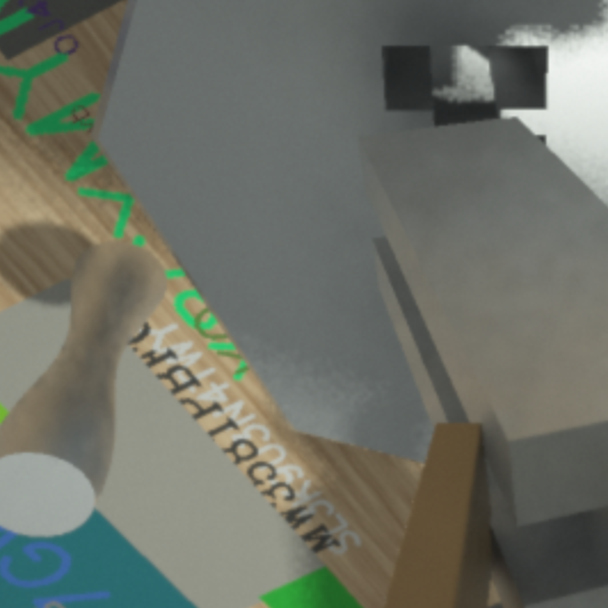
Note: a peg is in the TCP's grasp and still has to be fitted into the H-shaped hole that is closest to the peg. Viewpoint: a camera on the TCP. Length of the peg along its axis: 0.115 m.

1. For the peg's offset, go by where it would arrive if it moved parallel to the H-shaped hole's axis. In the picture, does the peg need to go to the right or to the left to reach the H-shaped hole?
It needs to go to the right.
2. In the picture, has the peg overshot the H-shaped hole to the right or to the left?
It has overshot to the left.
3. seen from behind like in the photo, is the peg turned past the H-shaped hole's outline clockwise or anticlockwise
anticlockwise
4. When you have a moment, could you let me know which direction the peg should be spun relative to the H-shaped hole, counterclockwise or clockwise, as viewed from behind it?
Clockwise
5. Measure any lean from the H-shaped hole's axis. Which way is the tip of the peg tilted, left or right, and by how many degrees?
Left, 10 degrees
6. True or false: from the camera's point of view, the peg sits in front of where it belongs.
False
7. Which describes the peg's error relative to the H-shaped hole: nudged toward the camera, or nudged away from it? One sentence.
It's nudged away from the camera.
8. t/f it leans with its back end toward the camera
true
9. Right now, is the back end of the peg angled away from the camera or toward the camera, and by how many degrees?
Toward the camera, 8 degrees
